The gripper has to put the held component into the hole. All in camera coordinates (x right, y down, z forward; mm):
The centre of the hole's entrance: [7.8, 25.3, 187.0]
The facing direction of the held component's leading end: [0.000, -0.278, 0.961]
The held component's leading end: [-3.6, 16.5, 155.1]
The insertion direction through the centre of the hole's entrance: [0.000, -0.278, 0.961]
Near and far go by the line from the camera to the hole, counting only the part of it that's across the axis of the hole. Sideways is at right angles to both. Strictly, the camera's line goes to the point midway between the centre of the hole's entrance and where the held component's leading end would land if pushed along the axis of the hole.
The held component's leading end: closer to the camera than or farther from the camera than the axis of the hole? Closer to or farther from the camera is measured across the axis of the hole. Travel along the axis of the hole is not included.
Closer
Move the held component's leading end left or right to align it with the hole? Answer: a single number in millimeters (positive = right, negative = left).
+10.9
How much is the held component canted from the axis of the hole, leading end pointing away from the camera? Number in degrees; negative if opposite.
0
